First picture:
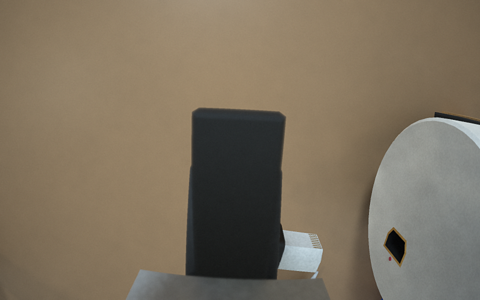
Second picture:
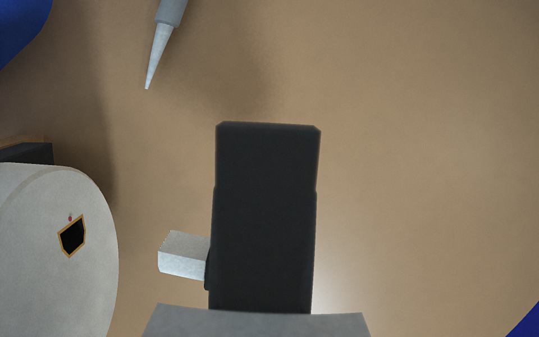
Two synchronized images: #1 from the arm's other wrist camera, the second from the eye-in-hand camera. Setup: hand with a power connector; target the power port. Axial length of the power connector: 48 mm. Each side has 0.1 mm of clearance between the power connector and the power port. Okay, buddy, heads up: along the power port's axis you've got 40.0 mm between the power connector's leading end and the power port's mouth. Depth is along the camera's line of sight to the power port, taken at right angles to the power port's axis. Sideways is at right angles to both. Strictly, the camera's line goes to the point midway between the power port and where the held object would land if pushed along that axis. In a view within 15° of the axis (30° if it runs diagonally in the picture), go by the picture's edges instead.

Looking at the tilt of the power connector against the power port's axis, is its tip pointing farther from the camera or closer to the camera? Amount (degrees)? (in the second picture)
6° closer
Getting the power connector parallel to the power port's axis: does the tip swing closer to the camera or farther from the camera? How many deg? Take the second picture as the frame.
6° farther
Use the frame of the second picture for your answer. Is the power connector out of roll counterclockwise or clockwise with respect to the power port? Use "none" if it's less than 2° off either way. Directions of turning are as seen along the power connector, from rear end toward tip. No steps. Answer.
none
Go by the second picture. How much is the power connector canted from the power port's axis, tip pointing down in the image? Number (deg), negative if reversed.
-6
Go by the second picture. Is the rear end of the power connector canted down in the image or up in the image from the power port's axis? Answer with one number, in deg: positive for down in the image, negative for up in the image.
+6
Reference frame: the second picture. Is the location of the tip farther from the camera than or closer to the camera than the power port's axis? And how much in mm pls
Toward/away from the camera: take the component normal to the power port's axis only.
0 mm
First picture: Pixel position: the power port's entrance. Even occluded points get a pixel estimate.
(395, 245)
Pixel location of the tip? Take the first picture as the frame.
(316, 251)
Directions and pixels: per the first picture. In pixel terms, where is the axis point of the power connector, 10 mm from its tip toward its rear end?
(293, 248)
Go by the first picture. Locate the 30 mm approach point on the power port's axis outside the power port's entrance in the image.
(338, 250)
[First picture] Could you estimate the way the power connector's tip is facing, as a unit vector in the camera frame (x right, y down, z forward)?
[0.98, 0.19, 0.02]
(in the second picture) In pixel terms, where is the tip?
(164, 251)
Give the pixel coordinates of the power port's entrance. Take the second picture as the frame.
(73, 237)
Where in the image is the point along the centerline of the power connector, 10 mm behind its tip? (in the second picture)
(191, 257)
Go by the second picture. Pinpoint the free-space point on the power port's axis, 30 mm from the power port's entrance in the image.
(138, 248)
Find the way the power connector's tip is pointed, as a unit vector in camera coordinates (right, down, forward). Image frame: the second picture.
[-0.98, -0.17, -0.07]
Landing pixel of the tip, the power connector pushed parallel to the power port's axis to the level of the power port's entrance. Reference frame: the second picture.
(73, 237)
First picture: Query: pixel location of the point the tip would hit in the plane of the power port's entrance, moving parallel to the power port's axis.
(395, 245)
